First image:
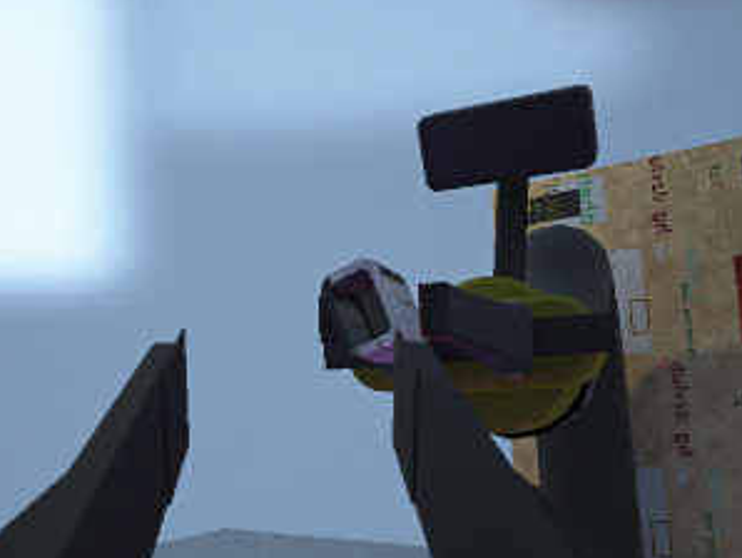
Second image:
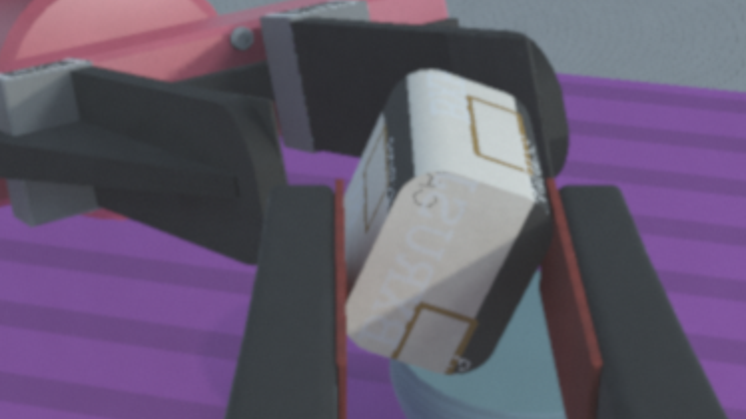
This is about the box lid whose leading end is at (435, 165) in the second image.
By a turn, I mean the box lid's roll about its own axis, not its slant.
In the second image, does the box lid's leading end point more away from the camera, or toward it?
Away
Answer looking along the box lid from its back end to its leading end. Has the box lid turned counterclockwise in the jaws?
No
